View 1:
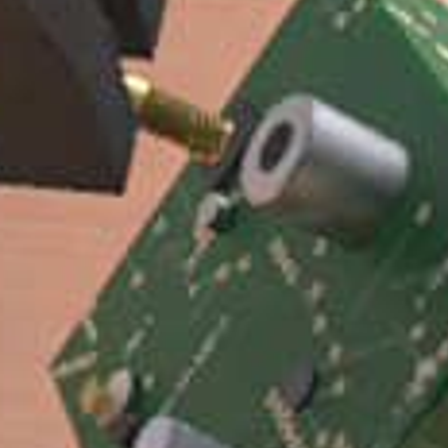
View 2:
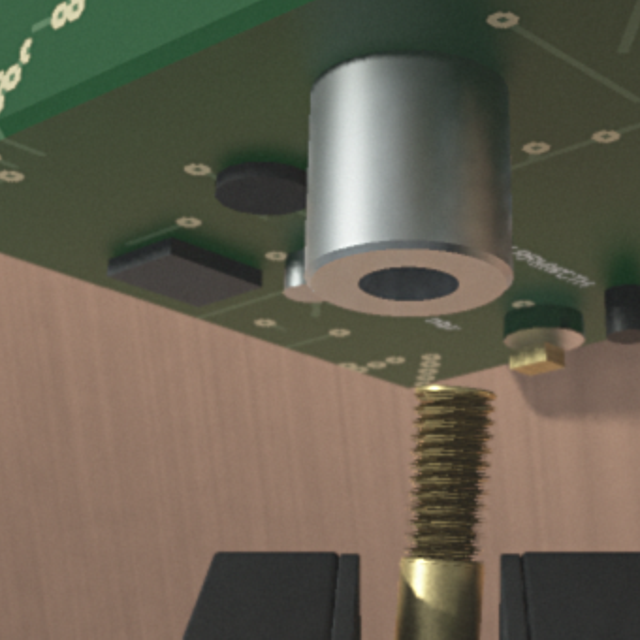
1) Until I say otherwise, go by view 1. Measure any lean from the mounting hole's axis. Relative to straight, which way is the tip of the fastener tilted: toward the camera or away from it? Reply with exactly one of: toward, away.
toward

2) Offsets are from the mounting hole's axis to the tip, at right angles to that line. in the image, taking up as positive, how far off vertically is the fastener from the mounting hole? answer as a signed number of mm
-2.4 mm

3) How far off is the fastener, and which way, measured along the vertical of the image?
2.4 mm toward the bottom

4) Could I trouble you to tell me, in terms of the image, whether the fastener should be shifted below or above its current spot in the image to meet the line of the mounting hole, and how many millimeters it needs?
Above, 2.4 mm

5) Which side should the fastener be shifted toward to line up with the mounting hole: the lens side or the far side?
the far side
